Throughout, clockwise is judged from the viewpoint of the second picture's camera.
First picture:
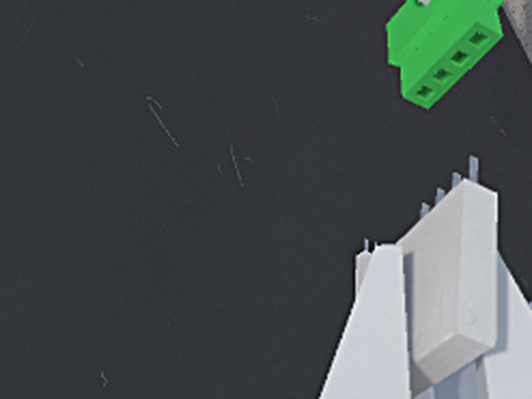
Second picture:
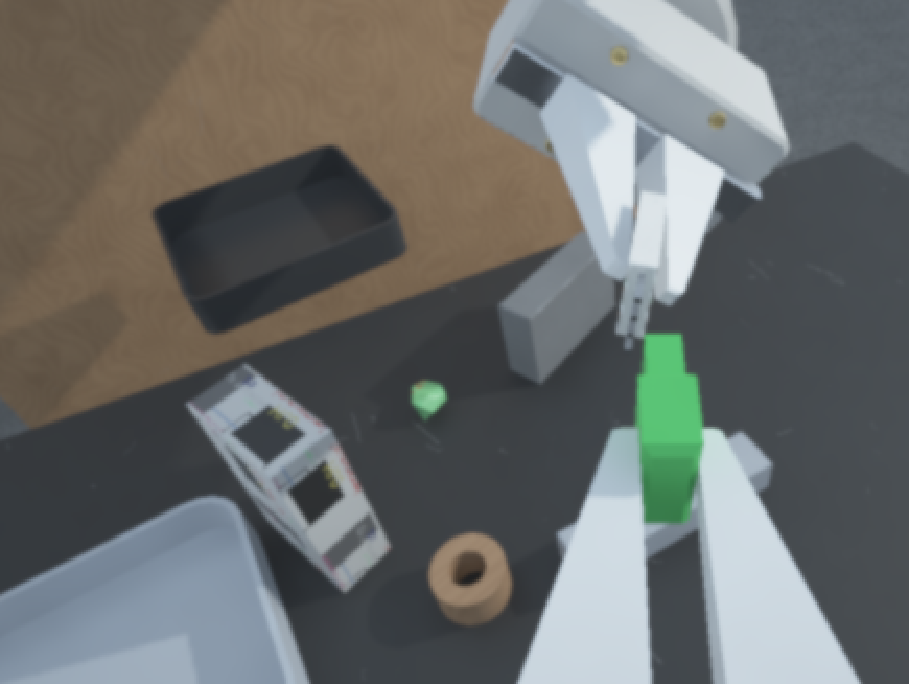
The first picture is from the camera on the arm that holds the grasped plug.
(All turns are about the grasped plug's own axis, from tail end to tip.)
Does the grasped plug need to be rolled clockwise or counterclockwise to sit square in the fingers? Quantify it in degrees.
clockwise, 29 degrees
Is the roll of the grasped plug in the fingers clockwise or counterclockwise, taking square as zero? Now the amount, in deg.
counterclockwise, 29 degrees
